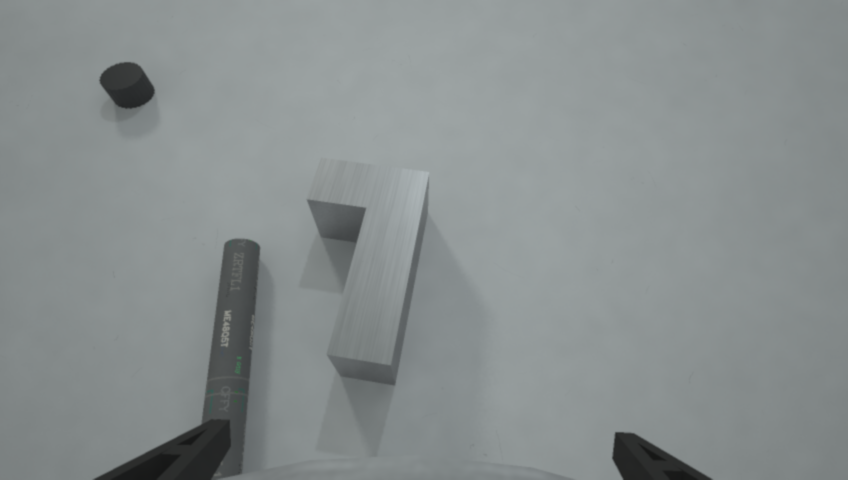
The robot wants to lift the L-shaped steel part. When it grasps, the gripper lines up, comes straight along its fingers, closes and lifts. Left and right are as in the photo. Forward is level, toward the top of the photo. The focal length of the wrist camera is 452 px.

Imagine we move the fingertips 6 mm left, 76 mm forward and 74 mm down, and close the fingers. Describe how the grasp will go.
It's held firmly, and lifts cleanly.

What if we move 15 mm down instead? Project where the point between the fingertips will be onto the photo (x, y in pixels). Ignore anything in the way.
(421, 446)

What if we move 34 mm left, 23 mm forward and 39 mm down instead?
(313, 372)

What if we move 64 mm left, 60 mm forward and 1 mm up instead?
(187, 200)
